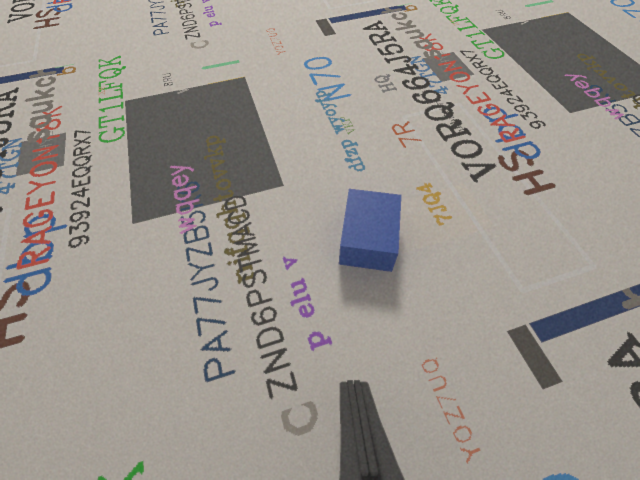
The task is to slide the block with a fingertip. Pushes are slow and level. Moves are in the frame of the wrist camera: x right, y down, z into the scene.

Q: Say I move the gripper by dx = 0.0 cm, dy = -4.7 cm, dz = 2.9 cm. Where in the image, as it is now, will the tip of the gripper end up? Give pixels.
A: (347, 243)

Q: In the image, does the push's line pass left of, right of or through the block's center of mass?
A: Left of it

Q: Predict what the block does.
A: It slides, and turns clockwise by about 15° (seen from above).

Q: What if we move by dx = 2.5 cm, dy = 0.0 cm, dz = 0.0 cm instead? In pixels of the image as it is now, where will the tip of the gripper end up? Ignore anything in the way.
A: (431, 390)

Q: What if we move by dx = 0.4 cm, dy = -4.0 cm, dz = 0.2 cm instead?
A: (365, 266)
